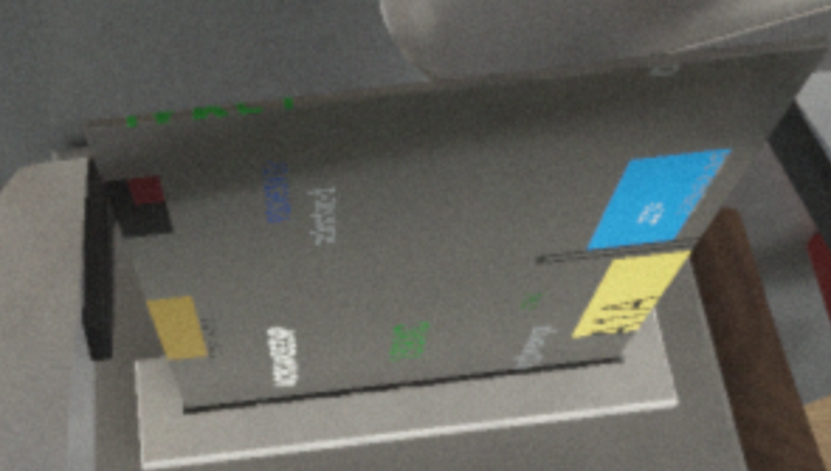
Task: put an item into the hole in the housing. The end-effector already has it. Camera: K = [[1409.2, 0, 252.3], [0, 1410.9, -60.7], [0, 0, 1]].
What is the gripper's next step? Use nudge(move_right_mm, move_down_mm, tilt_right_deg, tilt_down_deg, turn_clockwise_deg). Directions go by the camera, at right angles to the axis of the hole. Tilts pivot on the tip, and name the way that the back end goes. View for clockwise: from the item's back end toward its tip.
nudge(0.1, 0.1, 0, 0, 0)
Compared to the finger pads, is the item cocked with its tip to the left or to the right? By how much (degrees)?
0°
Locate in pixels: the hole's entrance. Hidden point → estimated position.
(402,380)
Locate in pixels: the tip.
(401,379)
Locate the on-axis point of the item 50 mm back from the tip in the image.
(426,246)
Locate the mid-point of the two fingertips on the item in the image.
(434,133)
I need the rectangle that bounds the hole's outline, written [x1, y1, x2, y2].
[187, 348, 617, 413]
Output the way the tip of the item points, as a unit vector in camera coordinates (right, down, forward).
[0.04, 0.51, 0.86]
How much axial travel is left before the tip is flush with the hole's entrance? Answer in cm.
Hard to tell when looking along the axis: roughly 0.00 to 0.60 cm. A look from the side would help.
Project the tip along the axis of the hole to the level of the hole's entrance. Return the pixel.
(401,379)
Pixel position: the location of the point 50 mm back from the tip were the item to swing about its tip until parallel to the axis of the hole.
(424,248)
